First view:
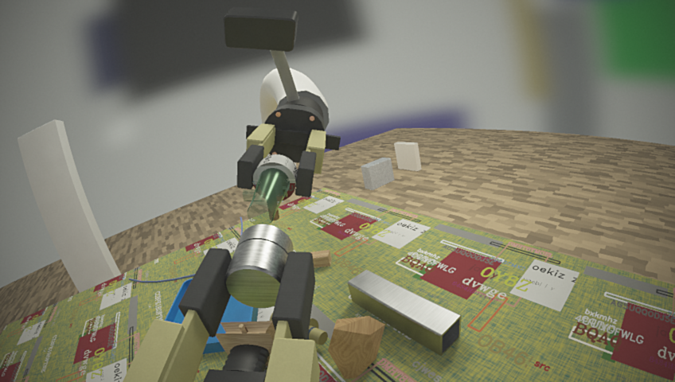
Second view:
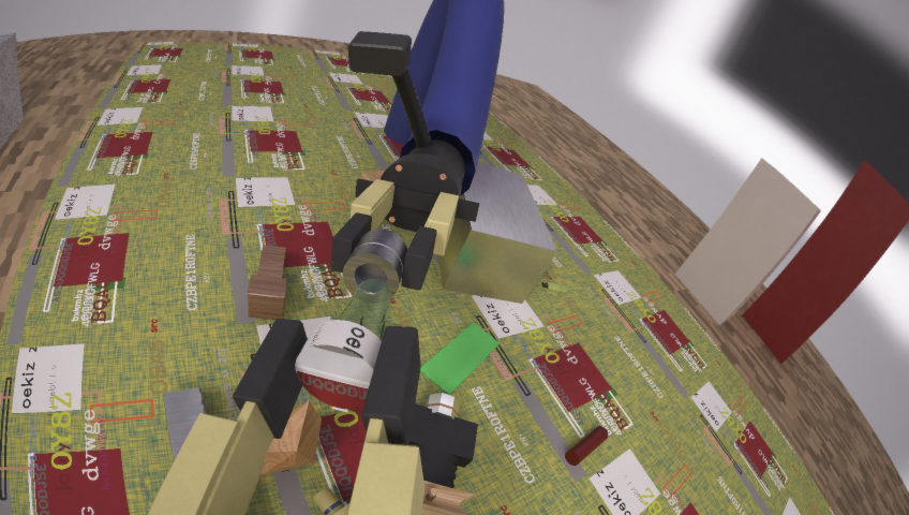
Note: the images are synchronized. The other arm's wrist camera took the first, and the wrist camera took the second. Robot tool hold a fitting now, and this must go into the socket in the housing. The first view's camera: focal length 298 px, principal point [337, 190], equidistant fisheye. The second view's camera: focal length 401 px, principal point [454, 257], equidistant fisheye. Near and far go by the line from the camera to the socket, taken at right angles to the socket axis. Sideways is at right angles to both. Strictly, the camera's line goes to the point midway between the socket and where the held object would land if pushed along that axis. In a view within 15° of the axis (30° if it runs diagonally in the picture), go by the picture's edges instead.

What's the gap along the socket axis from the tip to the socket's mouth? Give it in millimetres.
20.0 mm

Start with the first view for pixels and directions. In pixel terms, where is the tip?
[259, 215]

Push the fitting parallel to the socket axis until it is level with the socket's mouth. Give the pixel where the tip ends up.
[252, 237]

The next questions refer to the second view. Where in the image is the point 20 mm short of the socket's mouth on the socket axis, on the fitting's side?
[360, 301]

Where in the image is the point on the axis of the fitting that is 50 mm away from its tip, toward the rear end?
[340, 371]

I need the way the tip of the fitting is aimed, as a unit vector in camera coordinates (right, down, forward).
[0.08, -0.46, 0.89]

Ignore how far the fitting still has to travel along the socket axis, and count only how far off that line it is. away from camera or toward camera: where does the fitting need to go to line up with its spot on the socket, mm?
away from camera, 7.5 mm

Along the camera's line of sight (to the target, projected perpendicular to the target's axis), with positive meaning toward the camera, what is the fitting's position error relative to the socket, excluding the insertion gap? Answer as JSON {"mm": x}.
{"mm": 7.5}

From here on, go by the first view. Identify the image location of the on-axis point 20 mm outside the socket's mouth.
[272, 224]

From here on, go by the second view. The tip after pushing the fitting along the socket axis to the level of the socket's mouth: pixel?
[384, 271]

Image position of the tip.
[375, 293]

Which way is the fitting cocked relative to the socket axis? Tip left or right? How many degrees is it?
right, 1°

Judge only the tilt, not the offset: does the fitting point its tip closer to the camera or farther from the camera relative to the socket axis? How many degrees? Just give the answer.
closer, 1°

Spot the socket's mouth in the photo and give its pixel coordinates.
[370, 279]

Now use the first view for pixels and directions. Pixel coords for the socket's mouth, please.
[266, 246]

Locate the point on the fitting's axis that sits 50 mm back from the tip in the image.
[276, 176]

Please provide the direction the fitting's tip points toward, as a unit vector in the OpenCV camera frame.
[-0.01, 0.49, -0.87]

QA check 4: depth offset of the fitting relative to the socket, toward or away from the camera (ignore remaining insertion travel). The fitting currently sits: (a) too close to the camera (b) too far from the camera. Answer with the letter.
a

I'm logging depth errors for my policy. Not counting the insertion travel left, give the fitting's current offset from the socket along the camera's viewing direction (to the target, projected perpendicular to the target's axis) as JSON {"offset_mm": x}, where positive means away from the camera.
{"offset_mm": -2.8}
